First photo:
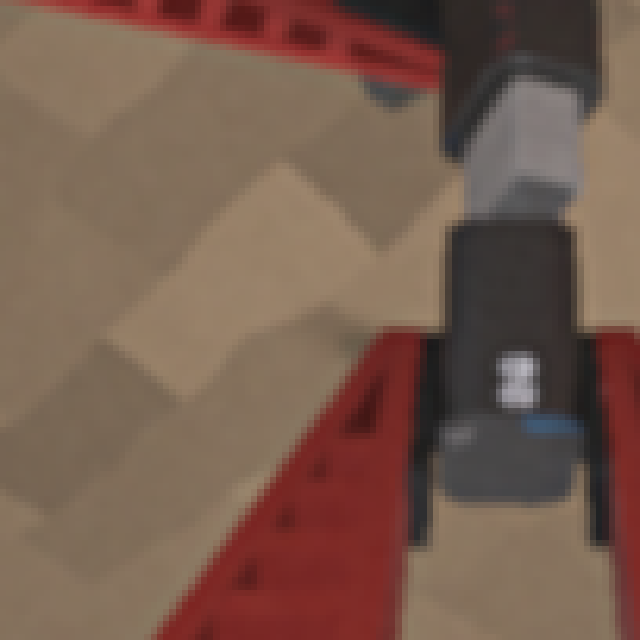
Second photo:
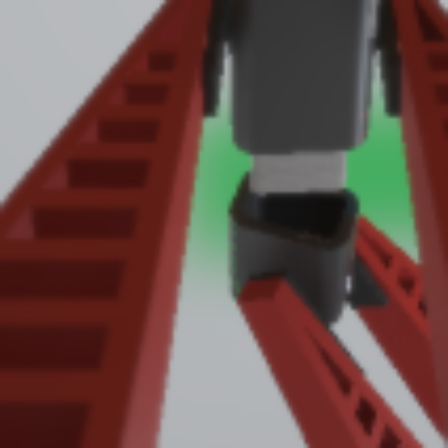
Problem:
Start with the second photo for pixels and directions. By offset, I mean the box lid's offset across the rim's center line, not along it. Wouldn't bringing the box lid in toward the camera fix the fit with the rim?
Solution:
No
